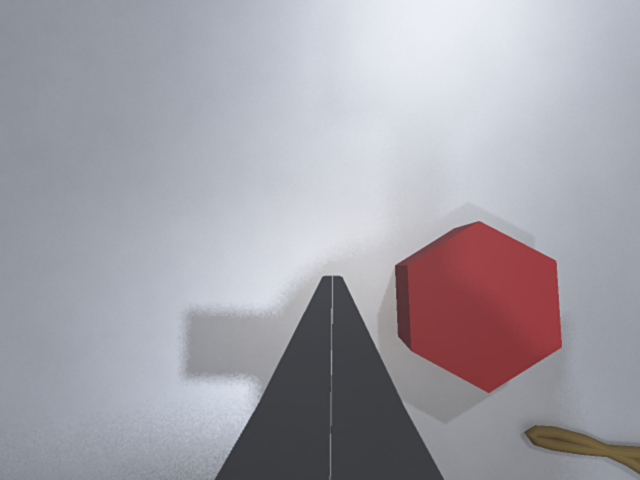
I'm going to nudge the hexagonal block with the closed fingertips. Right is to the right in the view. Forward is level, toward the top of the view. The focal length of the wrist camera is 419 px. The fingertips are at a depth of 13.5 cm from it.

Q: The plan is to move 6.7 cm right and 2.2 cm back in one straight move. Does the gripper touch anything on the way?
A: Yes.
